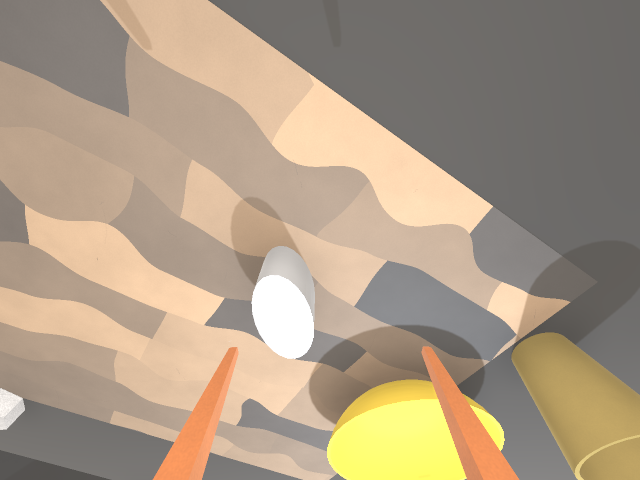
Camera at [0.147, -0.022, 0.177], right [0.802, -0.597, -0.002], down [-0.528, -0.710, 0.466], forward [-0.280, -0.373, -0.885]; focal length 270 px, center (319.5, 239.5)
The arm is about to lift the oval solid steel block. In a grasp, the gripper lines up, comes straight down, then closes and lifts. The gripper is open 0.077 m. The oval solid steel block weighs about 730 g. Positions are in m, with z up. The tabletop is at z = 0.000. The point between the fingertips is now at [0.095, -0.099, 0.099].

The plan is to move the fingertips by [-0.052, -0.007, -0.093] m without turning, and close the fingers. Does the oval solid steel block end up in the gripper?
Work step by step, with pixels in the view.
Open fingertips: [229, 284] and [327, 284]
Their height above the table: 0.006 m
Way in: clear.
The fingers overlap it by 0.032 m from their tips.
Width at the pads: 0.040 m
Once gripped, the pads press on it about 5° from head-on.
Weight: about 730 g
Center of mass: [286, 302], 0.007 m horizontally from the middle of where it's gripped
The pads can hold that.
Answer: Yes.

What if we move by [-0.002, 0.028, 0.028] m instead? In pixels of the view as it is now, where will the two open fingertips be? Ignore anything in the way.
[138, 379] and [403, 379]

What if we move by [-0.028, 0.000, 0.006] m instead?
[187, 387] and [367, 387]

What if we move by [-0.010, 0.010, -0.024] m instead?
[223, 306] and [379, 306]

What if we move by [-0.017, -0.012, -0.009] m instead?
[234, 363] and [395, 362]
